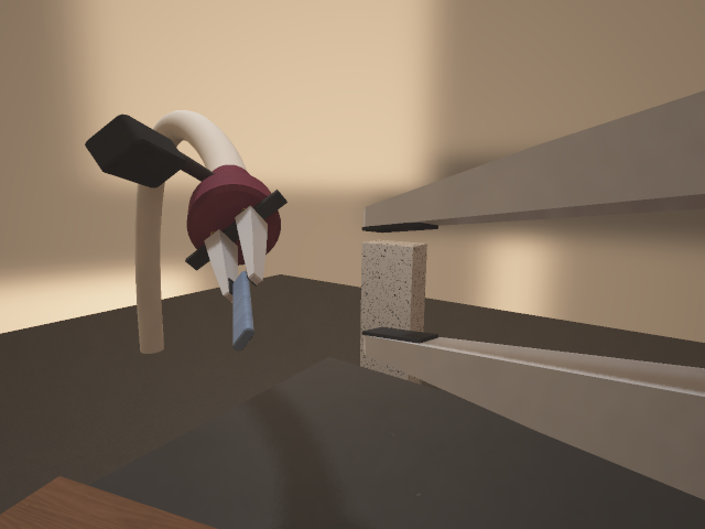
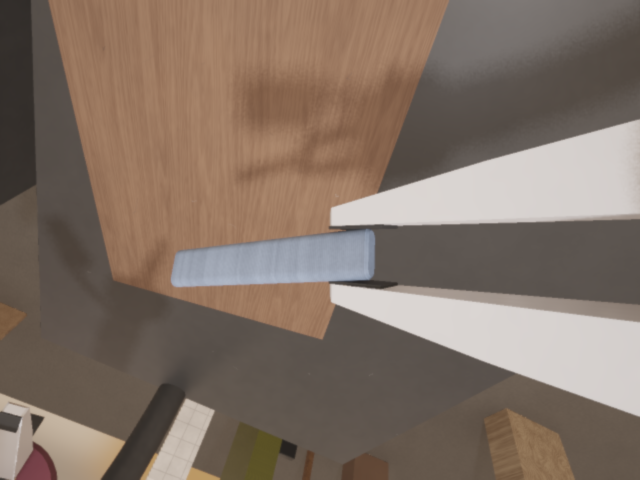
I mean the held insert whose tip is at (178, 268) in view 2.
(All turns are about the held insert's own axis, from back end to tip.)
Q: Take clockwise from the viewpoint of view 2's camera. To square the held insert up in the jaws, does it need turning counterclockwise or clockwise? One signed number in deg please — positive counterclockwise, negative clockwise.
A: 16

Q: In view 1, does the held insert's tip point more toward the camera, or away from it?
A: toward
